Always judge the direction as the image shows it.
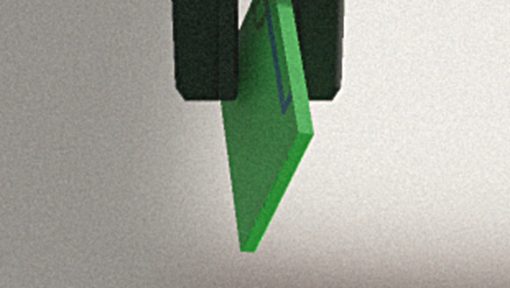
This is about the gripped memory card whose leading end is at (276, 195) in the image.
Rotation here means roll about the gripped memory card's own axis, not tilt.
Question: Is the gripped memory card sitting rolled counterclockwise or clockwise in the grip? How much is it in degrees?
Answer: 20 deg clockwise
